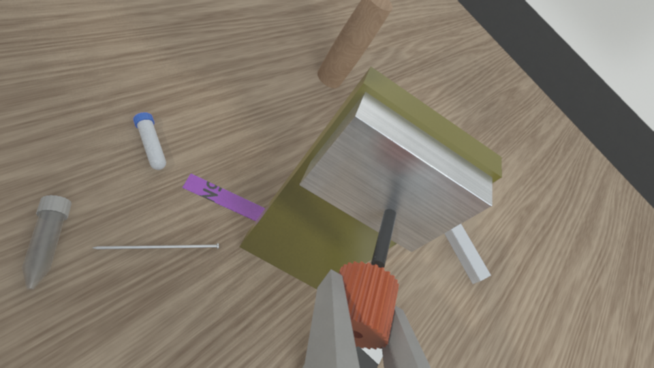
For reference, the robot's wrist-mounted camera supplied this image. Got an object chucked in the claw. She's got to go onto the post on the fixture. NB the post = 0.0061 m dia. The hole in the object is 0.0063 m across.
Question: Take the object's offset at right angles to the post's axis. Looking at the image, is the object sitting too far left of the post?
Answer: Yes

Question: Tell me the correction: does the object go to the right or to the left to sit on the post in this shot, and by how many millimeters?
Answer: To the right, 2.2 millimeters

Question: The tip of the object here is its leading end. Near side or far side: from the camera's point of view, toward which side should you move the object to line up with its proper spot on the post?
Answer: Far side
